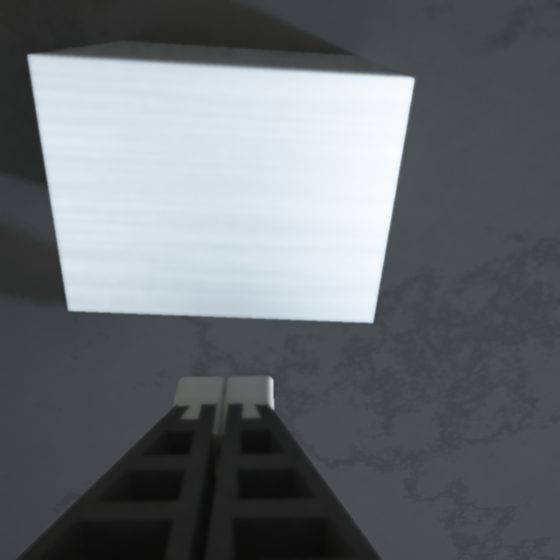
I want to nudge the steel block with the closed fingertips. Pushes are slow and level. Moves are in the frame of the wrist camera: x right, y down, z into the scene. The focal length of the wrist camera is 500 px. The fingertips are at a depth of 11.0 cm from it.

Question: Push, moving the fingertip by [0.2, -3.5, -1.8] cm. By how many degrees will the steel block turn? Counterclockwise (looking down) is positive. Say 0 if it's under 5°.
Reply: 0

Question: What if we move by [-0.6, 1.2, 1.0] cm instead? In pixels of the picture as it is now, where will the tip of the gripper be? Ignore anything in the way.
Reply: [205, 440]

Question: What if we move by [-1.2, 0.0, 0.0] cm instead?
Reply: [174, 398]

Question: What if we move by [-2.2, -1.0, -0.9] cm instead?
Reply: [111, 360]

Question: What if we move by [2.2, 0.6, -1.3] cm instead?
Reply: [333, 445]
